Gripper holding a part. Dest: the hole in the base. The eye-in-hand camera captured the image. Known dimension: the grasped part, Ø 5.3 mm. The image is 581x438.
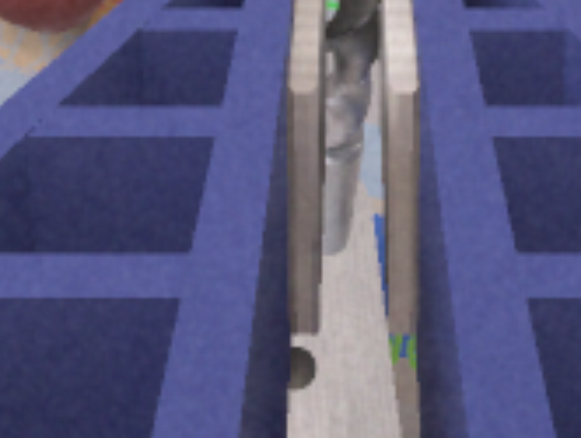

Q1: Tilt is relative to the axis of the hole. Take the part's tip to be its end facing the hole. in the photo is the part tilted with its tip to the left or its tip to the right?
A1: left
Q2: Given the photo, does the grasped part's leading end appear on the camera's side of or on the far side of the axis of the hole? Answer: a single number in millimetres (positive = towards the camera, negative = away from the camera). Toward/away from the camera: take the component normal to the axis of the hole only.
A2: -1
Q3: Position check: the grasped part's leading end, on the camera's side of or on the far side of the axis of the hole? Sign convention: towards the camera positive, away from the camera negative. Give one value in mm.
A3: -1
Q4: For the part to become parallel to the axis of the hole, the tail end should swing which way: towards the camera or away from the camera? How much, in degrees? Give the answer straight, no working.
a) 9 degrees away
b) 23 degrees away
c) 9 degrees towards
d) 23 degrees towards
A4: a
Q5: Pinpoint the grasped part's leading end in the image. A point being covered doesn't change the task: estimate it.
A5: [327, 233]
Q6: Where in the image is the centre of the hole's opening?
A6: [295, 368]
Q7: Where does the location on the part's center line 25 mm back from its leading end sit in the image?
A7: [334, 165]
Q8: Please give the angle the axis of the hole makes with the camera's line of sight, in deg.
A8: 20
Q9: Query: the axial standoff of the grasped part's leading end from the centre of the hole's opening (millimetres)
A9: 38
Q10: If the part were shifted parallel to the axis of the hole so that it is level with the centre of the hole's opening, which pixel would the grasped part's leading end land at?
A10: [330, 358]
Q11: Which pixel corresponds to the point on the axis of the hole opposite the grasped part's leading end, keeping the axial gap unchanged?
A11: [286, 244]
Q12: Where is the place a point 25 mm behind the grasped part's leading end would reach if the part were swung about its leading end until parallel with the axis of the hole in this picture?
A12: [324, 127]
